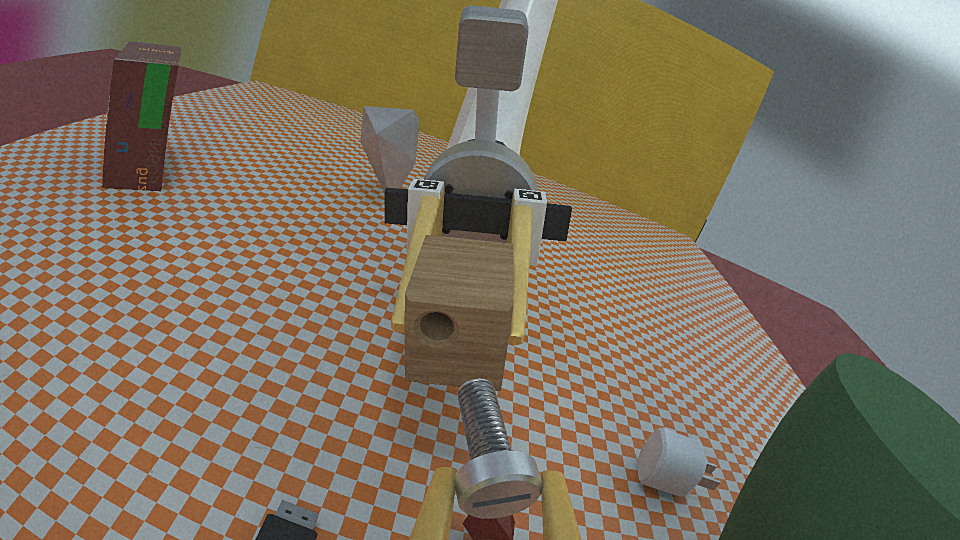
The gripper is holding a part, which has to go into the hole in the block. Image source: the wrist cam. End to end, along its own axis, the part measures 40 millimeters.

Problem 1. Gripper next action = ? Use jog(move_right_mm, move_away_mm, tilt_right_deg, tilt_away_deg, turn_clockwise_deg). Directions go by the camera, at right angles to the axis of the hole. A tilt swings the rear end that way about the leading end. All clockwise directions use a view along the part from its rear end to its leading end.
jog(-16.0, -0.2, -15, -5, 0)
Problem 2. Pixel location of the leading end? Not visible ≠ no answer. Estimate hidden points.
[475, 390]
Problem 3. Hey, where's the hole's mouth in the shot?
[436, 329]
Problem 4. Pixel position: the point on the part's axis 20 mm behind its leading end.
[487, 442]
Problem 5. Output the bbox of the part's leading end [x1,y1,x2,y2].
[457, 377, 493, 402]
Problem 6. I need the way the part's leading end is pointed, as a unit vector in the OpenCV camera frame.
[-0.18, -0.57, 0.80]
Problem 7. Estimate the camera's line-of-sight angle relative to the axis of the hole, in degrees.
37
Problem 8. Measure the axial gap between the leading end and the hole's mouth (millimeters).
28.0
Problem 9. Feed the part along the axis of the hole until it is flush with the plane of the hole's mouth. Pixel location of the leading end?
[480, 337]
